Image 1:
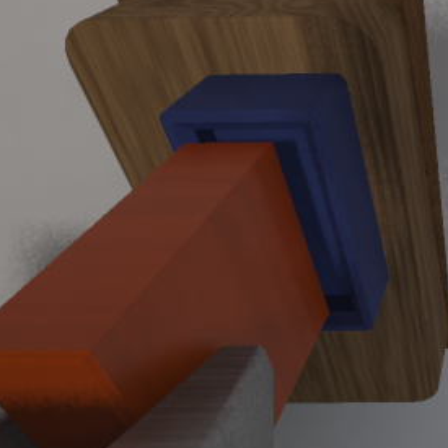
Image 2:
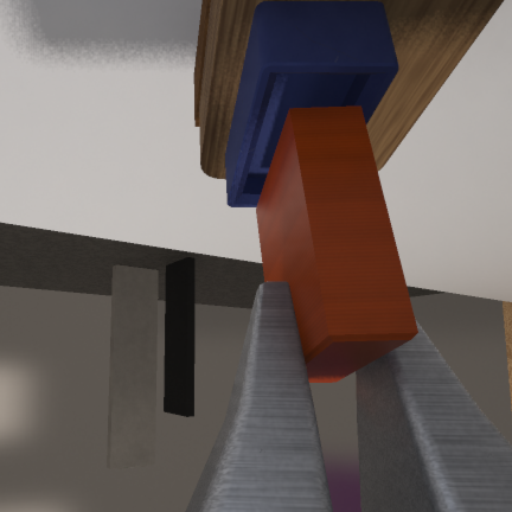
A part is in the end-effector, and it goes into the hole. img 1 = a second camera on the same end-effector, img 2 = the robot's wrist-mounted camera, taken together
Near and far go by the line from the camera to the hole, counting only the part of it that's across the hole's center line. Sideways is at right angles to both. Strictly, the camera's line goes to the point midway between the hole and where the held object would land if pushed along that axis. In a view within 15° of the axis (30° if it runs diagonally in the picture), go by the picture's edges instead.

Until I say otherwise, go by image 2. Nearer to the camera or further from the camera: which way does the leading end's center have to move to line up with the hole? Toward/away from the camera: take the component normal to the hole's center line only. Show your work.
Image 2: leading end at x=299, y=162, hole at x=295, y=151
Image 1: leading end at x=266, y=233, hole at x=279, y=236
Let g be the gap along the axis, d the offset away from image 2's camera, and s the offset to the right in image 2
s ≈ 0.5 mm
In image 2 it looks 2.5 mm out along the axis: 0.78 g + 0.63 d = 2.5
In image 1 it looks 0.6 mm out along the axis: 0.64 g - 0.39 d + 0.66 s = 0.6
Solving: g = 1.6 mm, d = 2.0 mm
Final answer: nearer
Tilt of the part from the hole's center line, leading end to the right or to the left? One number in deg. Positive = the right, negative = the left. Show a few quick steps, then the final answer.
Leading end at x=299, y=162
30 mm back along its center line: x=321, y=286
If it were straight, that would be at x=314, y=287
The difference has a component of 6.5 px to the right
At about 5.44 px/mm, that's 6.5 / 5.44 = 1.2 mm
Its rear end leans asin(1.2 / 30) = 2° that way, so its leading end points to the left
Final answer: -2
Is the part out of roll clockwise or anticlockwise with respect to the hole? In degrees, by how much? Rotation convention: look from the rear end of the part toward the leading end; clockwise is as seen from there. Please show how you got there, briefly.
Across its leading end, its midline runs from x=273, y=163 to x=325, y=161
Matched to the hole, that would run from x=273, y=163 to x=325, y=162
So it's rolled about 1° anticlockwise
Final answer: 1° anticlockwise
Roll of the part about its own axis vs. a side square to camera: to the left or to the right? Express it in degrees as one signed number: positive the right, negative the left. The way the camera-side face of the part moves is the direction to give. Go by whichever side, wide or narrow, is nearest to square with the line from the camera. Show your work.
Across its leading end, its midline runs from x=273, y=163 to x=325, y=161
Square to the camera, that would run from x=273, y=169 to x=327, y=155
So it's rolled about 22° to the right
Final answer: 22
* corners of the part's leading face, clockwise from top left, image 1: x=195, y=145, x=270, y=145, x=325, y=306, x=263, y=305
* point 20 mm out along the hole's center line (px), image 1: x=233, y=312
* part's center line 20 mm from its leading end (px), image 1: x=211, y=311
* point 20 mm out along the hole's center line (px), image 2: x=305, y=231
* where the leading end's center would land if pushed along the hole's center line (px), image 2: x=298, y=156
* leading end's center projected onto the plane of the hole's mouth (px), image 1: x=270, y=228
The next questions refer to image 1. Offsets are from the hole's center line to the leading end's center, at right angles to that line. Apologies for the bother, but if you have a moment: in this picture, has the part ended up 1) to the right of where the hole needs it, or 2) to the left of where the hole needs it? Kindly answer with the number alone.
2
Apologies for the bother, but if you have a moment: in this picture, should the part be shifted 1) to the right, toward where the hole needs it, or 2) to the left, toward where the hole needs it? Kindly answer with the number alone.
1
